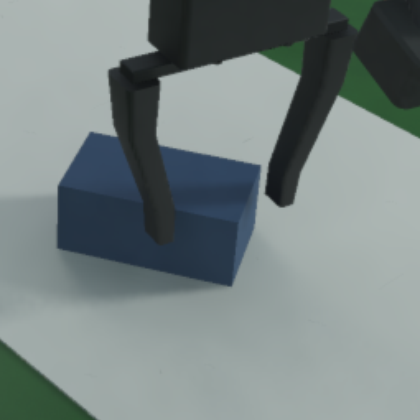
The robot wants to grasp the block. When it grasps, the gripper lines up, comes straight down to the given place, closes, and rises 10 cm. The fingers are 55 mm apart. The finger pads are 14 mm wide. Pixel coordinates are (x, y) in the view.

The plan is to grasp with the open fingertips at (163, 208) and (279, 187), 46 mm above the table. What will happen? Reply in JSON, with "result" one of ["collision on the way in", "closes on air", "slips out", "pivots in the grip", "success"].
{"result": "closes on air"}
